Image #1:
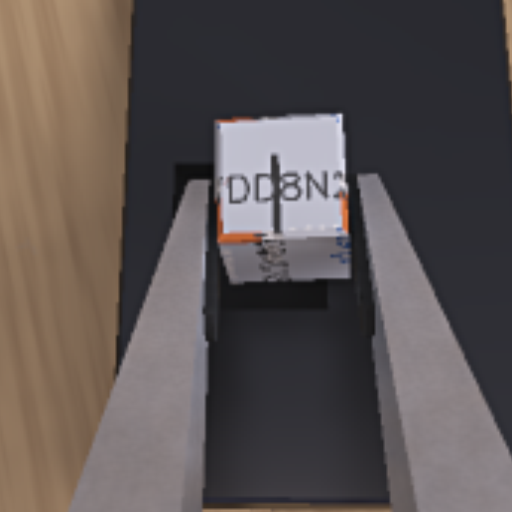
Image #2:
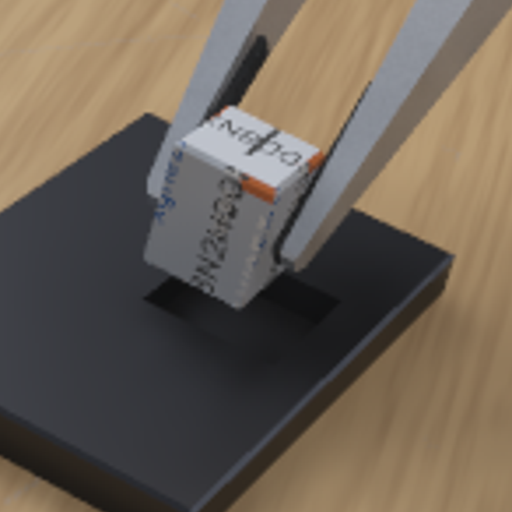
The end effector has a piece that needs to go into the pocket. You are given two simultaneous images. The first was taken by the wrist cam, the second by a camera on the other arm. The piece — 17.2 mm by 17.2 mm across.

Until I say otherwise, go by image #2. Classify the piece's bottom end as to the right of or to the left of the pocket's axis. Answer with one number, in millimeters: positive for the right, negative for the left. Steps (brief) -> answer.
Leading end at (215, 265), pocket at (243, 300)
Gap along the axis ≈ 3.5 mm
Pushed straight in, it lands at (210, 284)
Its miss has a component of 35.6 px to the left
Scale that way ≈ 6.44 px/mm
Offset = 35.6 / 6.44 = 5.5 mm
So: -5.5
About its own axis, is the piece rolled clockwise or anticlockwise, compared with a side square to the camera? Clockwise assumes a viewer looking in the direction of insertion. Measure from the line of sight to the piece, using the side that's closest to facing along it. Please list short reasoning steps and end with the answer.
Across its leading end, its midline runs from (172, 243) to (258, 288)
Square to the camera, that would run from (167, 251) to (263, 280)
So it's rolled about 19° clockwise
So: Clockwise
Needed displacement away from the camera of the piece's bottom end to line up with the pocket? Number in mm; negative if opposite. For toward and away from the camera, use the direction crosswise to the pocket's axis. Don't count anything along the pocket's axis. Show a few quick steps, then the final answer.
Image #2: leading end at (215, 265), pocket at (243, 300)
Image #1: leading end at (288, 225), pocket at (249, 234)
Let g be the gap along the axis, d the offset away from image #2's camera, and s the offset to the right in image #2
s ≈ -5.5 mm
In image #2 it looks 4.0 mm out along the axis: 0.84 g + 0.55 d + 0.01 s = 4.0
In image #1 it looks 0.7 mm out along the axis: 0.33 g - 0.91 d - 0.26 s = 0.7
Solving: g = 3.5 mm, d = 2.1 mm
So: -2.1
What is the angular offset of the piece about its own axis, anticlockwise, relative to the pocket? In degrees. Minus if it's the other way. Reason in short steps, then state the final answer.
Across its leading end, its midline runs from (172, 243) to (258, 288)
Matched to the pocket, that would run from (173, 243) to (258, 288)
So it's rolled about 1° anticlockwise
So: 1
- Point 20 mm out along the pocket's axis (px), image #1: (244, 186)
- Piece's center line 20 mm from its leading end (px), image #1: (280, 178)
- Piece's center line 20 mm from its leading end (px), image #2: (249, 155)
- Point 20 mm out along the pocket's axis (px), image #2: (272, 189)
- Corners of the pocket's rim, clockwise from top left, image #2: (141, 299), (215, 239), (342, 301), (273, 365)
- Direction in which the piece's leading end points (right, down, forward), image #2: [-0.21, 0.74, 0.64]
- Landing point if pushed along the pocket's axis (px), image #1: (288, 233)
